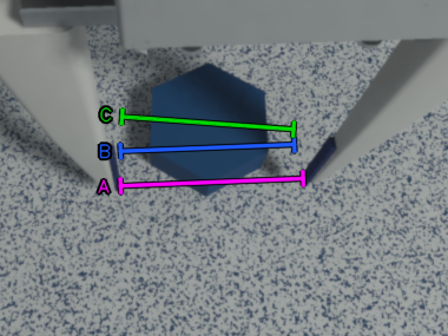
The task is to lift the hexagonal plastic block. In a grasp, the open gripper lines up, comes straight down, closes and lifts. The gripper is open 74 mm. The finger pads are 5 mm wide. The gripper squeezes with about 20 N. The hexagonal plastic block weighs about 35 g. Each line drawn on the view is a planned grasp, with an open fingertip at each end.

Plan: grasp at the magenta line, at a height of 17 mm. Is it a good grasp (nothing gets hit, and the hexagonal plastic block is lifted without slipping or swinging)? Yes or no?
No
